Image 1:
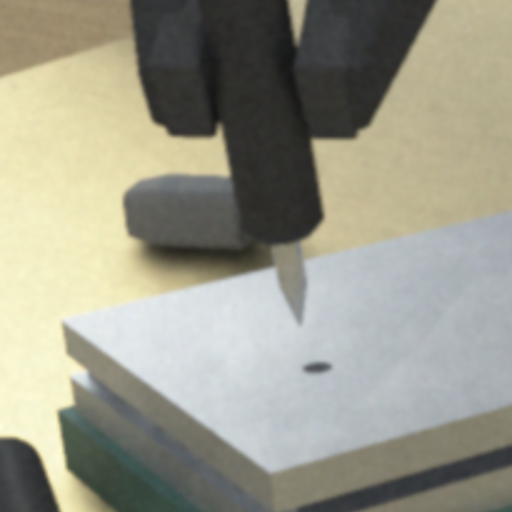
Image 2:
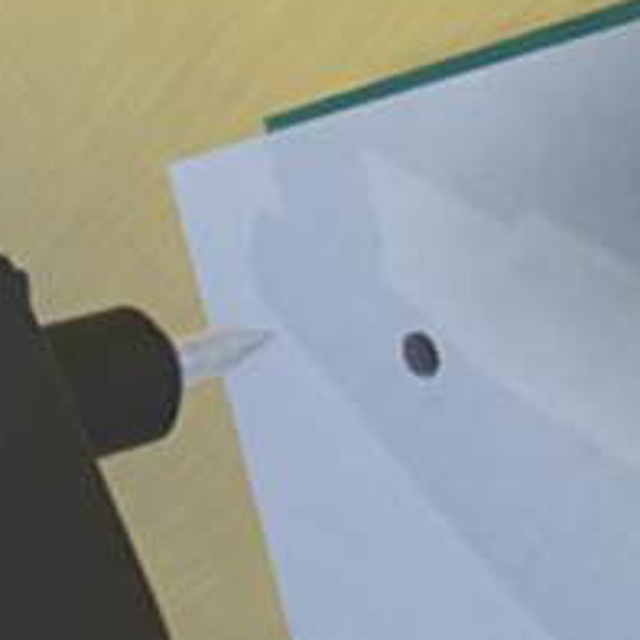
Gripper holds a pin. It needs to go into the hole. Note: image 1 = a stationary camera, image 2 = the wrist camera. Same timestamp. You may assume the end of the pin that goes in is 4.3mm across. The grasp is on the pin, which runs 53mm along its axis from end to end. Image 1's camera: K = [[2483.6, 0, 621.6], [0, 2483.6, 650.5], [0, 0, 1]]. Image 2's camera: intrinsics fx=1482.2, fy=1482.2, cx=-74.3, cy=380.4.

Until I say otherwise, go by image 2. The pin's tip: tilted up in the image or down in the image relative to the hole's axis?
down
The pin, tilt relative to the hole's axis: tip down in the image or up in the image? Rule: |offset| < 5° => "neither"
neither
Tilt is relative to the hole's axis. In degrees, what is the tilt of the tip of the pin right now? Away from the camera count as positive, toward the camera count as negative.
+3°
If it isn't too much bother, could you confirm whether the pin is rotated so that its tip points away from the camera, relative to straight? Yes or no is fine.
Yes
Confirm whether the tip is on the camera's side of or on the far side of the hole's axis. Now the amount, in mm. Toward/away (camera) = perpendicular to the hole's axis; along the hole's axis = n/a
far side, 6 mm
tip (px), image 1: [300, 324]
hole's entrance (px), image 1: [317, 367]
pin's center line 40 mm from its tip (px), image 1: [254, 61]
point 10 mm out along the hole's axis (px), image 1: [310, 306]
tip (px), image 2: [274, 335]
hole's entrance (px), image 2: [420, 355]
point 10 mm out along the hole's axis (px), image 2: [338, 385]
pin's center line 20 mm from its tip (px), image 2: [99, 384]
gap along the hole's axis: 10 mm
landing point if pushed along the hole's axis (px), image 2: [357, 306]
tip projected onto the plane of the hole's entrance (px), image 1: [307, 388]
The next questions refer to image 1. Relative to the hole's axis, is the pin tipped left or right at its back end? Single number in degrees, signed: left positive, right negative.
4
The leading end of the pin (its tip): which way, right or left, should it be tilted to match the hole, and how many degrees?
Left, 4°
